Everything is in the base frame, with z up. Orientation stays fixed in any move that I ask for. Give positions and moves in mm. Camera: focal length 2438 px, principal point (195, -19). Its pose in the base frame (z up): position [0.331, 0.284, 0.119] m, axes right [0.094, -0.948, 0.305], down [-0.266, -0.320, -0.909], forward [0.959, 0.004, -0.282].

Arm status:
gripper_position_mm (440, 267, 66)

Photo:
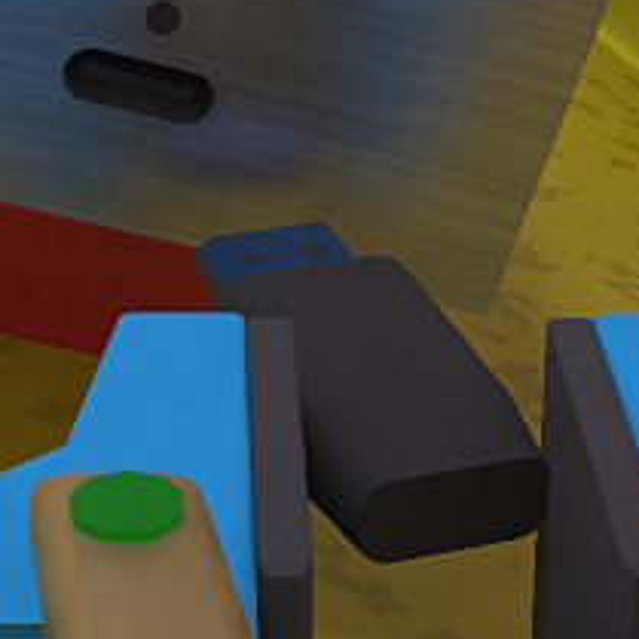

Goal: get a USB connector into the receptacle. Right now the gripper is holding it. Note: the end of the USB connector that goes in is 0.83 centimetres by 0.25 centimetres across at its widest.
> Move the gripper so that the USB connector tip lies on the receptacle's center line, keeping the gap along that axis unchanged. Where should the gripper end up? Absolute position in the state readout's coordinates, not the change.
(438, 275, 72)
